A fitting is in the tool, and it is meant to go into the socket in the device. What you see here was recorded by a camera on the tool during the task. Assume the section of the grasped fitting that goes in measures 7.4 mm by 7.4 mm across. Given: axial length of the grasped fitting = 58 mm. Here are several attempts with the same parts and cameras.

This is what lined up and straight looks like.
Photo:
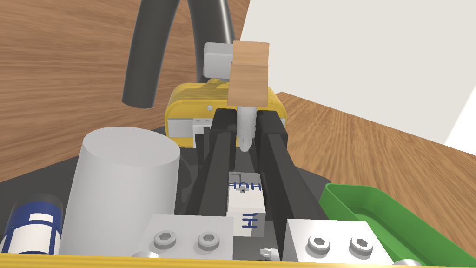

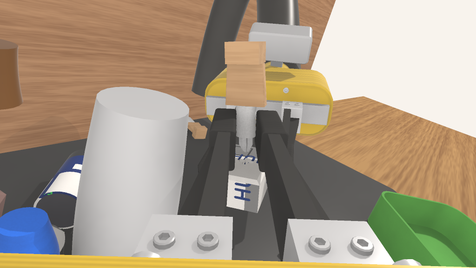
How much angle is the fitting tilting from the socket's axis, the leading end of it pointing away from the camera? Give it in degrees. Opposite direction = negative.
-1

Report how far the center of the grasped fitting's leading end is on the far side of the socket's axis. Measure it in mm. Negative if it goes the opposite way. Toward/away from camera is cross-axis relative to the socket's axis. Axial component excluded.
5
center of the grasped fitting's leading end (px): [246, 151]
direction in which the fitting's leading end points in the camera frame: [0.01, 0.95, 0.31]

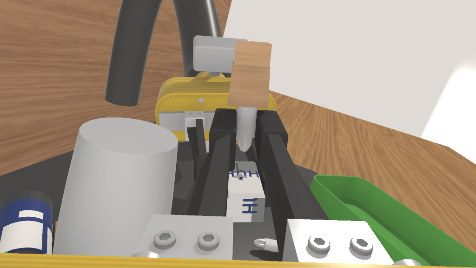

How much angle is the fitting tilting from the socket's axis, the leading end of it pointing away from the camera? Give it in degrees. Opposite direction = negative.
1

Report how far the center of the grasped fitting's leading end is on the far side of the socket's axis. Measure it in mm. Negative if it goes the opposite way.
-4
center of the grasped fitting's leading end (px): [243, 150]
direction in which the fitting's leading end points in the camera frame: [-0.07, 0.93, 0.35]
